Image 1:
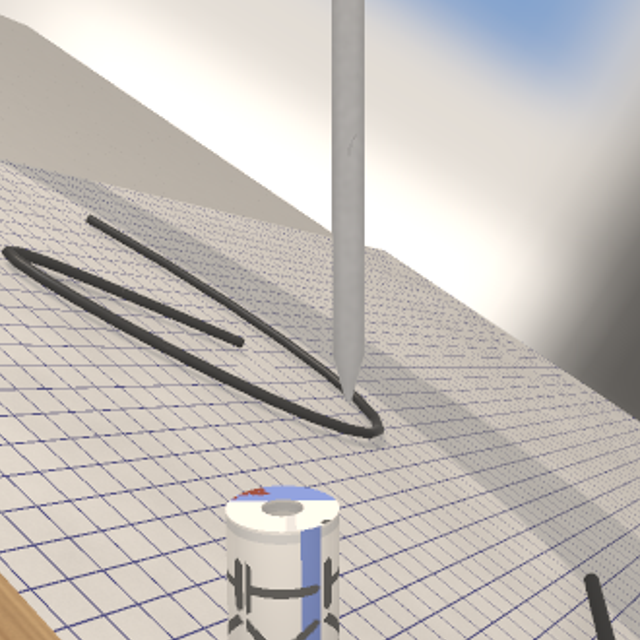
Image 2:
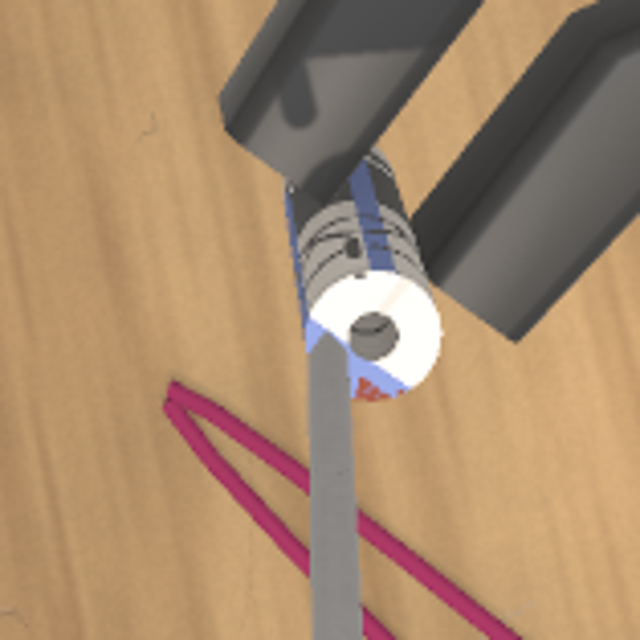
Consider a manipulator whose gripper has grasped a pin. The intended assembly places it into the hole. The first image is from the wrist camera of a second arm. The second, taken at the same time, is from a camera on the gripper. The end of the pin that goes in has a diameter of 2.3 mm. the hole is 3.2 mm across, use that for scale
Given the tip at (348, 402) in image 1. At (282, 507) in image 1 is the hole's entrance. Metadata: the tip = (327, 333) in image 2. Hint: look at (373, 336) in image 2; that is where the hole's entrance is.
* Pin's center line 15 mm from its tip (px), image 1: (348, 198)
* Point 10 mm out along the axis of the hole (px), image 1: (281, 381)
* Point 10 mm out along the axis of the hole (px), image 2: (387, 397)
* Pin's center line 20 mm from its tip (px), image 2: (332, 499)
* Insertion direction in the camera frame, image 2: [-0.13, -0.22, 0.97]
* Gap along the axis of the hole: 8.6 mm
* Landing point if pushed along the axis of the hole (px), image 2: (318, 284)
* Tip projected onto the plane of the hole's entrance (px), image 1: (347, 510)
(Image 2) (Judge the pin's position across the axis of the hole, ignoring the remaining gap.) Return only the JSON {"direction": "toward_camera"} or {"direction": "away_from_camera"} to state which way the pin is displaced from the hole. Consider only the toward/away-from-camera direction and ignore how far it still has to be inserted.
{"direction": "toward_camera"}
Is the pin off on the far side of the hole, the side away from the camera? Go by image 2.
No
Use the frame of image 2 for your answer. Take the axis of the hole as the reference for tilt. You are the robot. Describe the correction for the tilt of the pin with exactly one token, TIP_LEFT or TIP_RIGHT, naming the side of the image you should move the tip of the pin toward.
TIP_LEFT
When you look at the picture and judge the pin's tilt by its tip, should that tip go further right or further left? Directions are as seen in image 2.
The tip should go further left.
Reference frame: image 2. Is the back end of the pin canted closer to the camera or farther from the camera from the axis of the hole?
Farther
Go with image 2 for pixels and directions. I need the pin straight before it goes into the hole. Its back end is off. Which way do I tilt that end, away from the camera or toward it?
Toward the camera.
